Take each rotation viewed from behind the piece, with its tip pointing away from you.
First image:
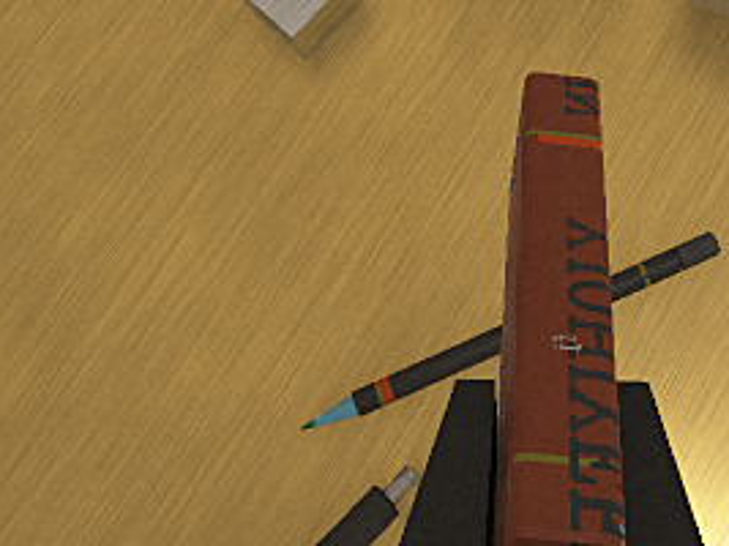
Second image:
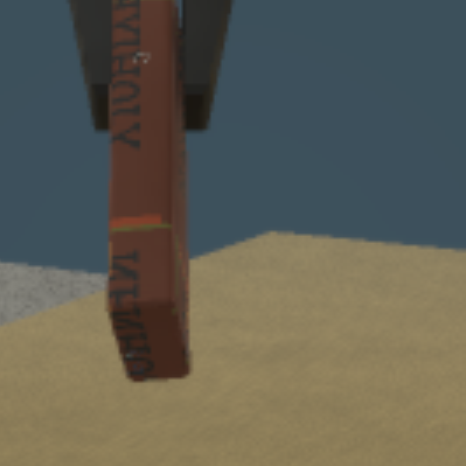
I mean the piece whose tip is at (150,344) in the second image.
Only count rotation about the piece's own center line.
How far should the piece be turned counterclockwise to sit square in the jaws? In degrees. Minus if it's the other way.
7.1
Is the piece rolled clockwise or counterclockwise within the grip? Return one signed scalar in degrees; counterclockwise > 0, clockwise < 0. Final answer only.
-7.1
